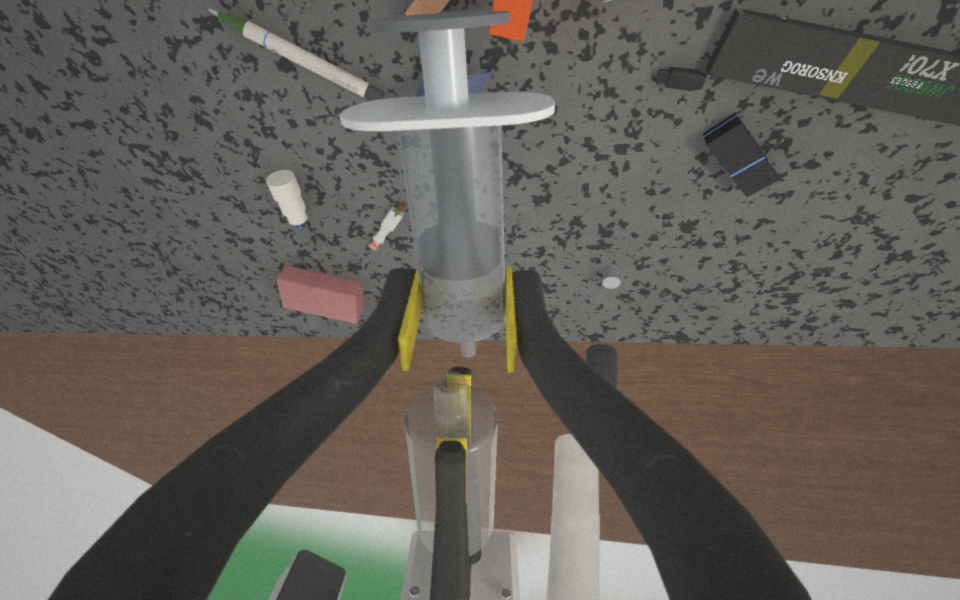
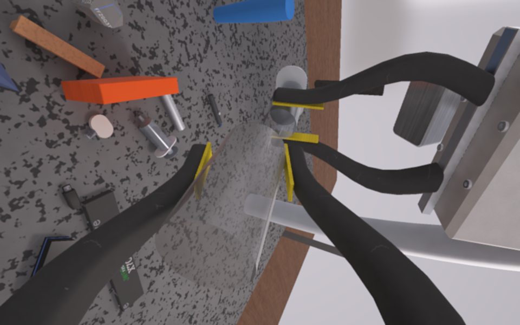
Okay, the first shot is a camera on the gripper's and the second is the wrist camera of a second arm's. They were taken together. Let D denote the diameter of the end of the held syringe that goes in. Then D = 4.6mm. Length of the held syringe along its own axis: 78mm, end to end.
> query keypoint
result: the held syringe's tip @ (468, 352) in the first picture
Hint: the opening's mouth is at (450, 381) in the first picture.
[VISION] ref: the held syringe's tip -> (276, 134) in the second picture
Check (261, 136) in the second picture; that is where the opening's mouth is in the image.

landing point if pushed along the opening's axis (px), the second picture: (271, 148)
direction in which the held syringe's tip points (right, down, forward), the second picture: [-0.22, 0.59, -0.78]
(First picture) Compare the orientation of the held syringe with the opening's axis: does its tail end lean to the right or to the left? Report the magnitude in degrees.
left, 3°
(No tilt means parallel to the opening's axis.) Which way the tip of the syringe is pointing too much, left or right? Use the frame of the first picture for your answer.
It points too much to the right.
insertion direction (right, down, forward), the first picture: [-0.01, 0.83, 0.56]
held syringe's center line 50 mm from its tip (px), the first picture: (453, 170)
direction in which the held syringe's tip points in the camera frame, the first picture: [0.05, 0.83, 0.56]
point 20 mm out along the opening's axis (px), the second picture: (269, 120)
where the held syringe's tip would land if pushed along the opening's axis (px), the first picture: (469, 394)
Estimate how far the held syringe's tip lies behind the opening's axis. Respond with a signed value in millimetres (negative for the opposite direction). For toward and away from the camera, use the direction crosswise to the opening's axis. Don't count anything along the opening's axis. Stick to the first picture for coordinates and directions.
-5.5
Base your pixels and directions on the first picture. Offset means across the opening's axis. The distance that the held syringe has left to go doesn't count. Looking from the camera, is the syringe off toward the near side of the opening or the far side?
Near side
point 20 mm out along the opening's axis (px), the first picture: (447, 328)
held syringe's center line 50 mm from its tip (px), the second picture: (288, 100)
